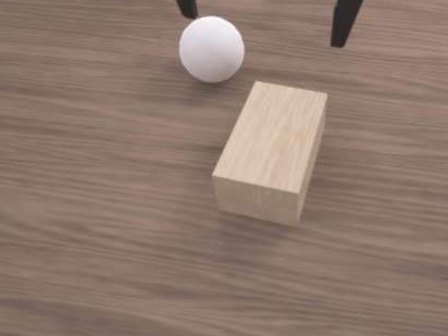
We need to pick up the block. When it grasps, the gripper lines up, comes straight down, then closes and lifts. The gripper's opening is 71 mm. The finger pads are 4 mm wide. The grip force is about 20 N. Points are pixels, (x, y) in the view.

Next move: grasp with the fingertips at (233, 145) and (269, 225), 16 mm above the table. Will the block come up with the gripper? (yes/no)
no
